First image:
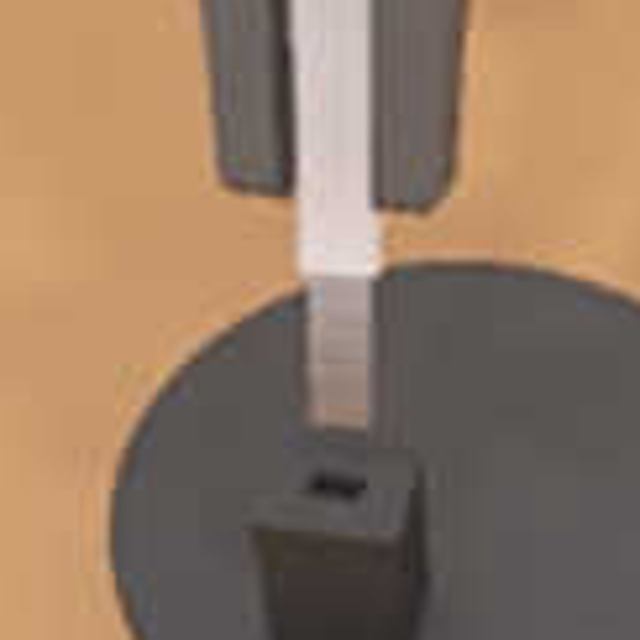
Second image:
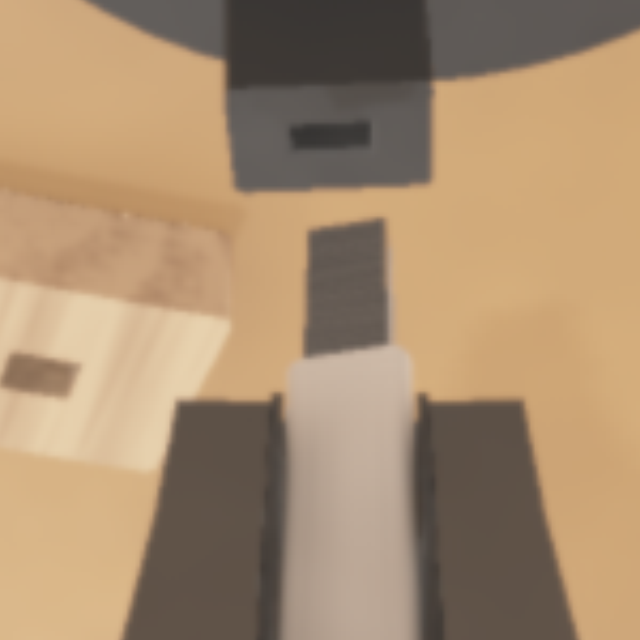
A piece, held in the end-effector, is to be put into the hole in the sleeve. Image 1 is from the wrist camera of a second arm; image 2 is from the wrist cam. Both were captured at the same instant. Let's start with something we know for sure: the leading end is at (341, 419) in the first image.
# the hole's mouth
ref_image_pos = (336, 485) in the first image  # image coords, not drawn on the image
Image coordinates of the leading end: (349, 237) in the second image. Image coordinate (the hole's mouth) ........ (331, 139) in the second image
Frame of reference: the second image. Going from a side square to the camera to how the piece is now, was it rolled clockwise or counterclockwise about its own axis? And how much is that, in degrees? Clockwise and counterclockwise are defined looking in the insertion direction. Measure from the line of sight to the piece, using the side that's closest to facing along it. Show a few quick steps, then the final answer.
Across its leading end, its midline runs from (311, 244) to (388, 231)
Square to the camera, that would run from (310, 237) to (389, 237)
So it's rolled about 11° counterclockwise
=> 11° counterclockwise
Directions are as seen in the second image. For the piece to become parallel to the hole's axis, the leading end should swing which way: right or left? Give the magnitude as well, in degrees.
1° left
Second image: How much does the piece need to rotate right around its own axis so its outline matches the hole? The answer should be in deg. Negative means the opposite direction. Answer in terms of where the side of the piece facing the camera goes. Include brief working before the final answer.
Across its leading end, its midline runs from (311, 244) to (388, 231)
Matched to the hole, that would run from (310, 239) to (389, 236)
So it's rolled about 9° left
=> 9
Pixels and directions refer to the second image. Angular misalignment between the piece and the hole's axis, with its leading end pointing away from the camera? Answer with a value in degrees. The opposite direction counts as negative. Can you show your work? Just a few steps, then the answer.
If it were straight, the piece would be seen about 54° from end-on
It's seen about 32° from end-on
Its rear end leans 54 - 32 = 22° closer to the camera, so its leading end points farther from the camera
=> 22
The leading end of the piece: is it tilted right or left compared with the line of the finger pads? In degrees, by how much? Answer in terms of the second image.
0°
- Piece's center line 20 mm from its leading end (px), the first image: (339, 239)
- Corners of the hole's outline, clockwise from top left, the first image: (311, 470), (368, 477), (362, 500), (304, 493)
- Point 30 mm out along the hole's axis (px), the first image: (312, 288)
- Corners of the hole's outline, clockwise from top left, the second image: (290, 127), (370, 124), (371, 150), (292, 153)
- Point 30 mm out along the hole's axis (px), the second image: (342, 472)
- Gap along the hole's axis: 10.2 mm
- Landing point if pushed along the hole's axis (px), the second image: (345, 133)
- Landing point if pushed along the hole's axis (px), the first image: (348, 481)
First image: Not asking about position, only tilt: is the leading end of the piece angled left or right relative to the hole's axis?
Left
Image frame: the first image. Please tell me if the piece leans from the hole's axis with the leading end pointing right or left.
Left
